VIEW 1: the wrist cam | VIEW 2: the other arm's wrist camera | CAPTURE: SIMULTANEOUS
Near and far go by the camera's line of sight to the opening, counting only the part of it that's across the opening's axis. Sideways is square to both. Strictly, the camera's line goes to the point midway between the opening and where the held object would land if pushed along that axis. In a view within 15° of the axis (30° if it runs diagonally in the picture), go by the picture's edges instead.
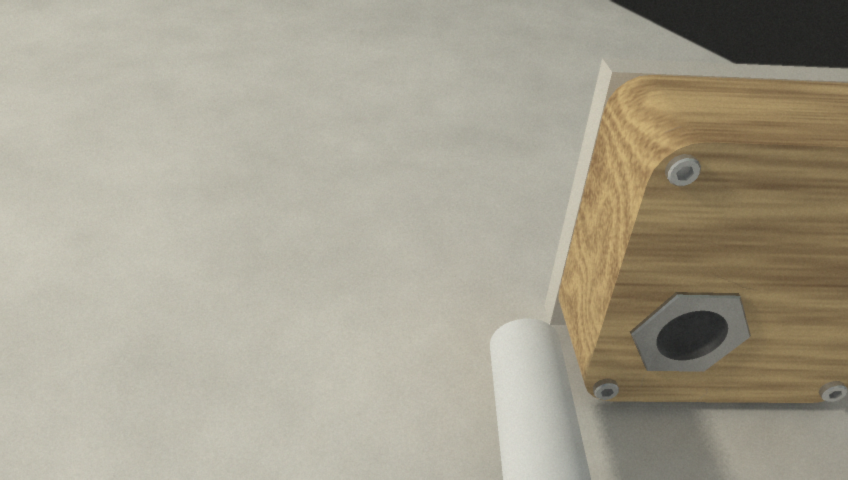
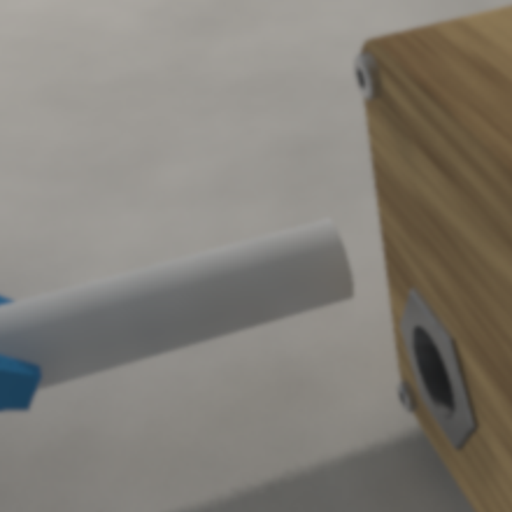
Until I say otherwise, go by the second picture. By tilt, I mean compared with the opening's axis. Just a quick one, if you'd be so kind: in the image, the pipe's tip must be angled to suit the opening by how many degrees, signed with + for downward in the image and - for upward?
-2°
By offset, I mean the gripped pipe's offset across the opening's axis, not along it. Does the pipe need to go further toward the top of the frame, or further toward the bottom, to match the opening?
Further toward the bottom
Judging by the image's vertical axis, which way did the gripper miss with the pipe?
Up
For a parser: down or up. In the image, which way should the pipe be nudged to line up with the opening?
down
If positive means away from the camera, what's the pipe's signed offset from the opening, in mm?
+30.0 mm
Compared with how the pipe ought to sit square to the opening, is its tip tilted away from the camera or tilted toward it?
Toward it
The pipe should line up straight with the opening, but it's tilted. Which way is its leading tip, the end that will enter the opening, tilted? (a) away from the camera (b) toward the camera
b
